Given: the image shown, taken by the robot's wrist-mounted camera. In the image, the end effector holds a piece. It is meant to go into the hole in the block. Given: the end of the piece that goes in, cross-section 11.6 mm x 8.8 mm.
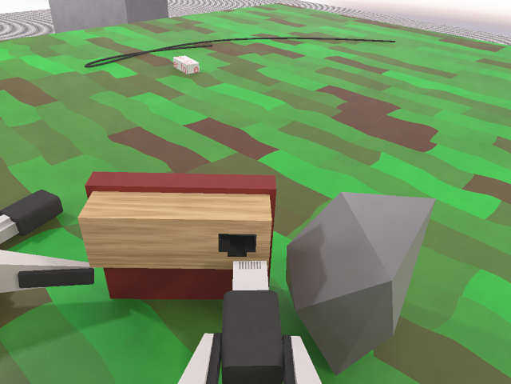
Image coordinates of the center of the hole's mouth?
(237, 243)
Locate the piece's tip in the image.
(249, 267)
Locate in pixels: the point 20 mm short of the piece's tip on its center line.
(251, 314)
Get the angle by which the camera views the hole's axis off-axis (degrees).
41°
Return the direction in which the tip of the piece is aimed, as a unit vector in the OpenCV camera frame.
[-0.03, -0.58, 0.81]
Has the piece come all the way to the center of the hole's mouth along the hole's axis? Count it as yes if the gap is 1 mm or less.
No
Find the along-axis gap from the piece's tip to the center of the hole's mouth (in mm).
5.6 mm
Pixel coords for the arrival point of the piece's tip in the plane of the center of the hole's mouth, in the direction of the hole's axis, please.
(249, 256)
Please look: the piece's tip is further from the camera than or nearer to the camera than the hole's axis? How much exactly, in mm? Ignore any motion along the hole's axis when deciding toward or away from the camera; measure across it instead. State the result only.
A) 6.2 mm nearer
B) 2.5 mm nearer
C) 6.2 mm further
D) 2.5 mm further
C
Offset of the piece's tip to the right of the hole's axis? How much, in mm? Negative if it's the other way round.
4.4
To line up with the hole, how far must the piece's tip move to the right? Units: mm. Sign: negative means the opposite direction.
-4.4
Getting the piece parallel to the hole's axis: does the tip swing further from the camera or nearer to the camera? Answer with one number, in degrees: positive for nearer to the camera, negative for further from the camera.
-3
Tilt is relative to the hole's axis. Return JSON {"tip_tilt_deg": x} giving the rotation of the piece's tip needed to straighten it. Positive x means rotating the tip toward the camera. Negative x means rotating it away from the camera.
{"tip_tilt_deg": -3}
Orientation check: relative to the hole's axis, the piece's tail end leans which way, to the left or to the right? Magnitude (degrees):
Right, 1°
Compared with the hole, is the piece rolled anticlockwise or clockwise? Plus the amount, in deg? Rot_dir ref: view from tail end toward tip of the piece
Anticlockwise, 1°
